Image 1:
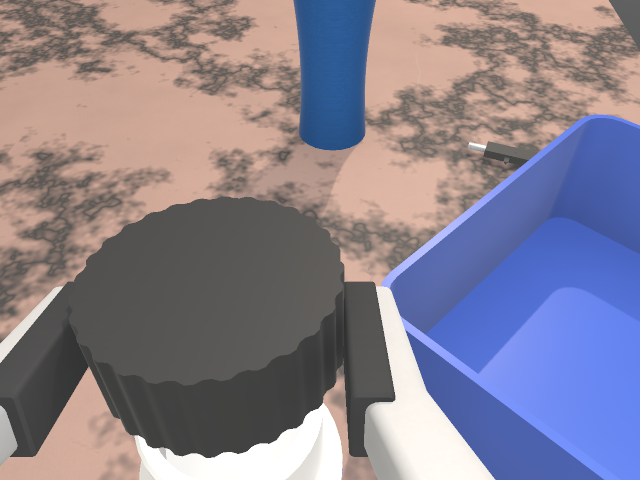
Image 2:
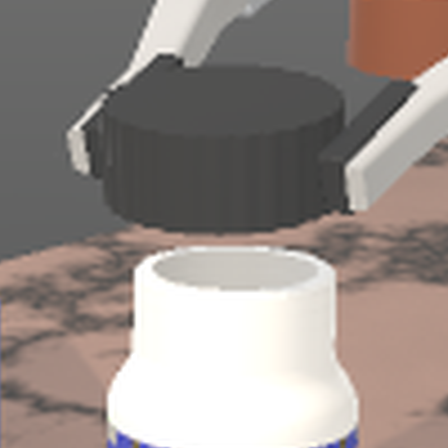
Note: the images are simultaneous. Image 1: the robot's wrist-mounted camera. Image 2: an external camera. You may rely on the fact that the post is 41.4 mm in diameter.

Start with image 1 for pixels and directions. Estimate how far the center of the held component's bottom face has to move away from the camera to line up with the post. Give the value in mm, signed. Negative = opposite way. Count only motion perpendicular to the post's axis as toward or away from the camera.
-3.8

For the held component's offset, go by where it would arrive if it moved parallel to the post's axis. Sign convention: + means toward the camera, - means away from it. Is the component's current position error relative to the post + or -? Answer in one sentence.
The error is -.

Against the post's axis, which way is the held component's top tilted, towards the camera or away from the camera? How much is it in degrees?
6.0° away

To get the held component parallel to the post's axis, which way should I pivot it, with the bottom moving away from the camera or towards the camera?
away

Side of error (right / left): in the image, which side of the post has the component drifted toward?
Right

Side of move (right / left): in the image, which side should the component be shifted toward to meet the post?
Left
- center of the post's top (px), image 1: (229, 403)
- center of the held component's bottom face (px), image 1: (225, 345)
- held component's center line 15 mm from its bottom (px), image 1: (214, 293)
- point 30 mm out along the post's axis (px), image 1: (209, 322)
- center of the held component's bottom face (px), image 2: (223, 195)
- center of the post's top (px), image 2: (235, 269)
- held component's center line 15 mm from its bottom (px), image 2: (222, 124)
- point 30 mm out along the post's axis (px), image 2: (237, 125)
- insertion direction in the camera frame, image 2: [0.01, 0.96, 0.27]
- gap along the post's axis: 16.3 mm
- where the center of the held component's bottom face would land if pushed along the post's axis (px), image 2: (222, 273)
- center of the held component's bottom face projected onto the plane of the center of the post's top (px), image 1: (234, 386)

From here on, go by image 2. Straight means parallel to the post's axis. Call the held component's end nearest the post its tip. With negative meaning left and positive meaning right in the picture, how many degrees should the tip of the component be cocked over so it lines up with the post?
-1.5°

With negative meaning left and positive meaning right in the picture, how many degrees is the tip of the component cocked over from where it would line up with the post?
1.5°
